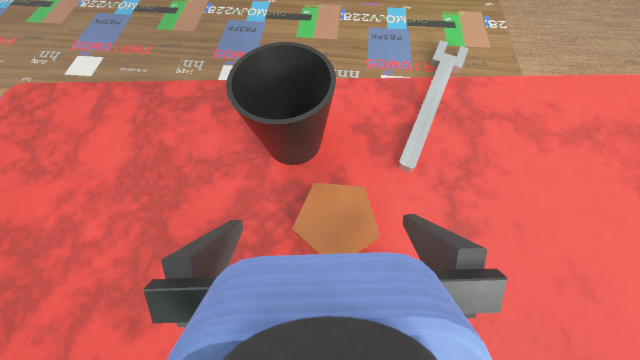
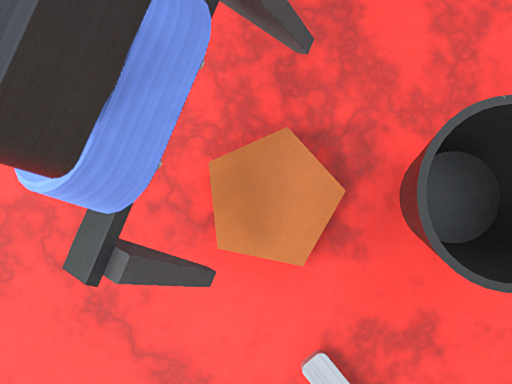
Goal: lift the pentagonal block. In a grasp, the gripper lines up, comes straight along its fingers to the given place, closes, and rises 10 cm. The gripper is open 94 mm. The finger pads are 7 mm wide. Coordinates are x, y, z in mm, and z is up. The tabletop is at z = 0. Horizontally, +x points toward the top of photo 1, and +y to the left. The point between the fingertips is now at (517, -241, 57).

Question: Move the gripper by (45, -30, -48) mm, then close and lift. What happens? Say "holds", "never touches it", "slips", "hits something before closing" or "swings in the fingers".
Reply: slips

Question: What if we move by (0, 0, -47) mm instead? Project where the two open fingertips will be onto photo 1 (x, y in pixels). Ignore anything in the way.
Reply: (261, 239) and (384, 235)

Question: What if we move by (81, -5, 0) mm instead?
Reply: (264, 113) and (394, 109)

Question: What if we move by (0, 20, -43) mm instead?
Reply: (233, 238) and (358, 234)

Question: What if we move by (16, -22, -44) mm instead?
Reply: (291, 217) and (411, 214)
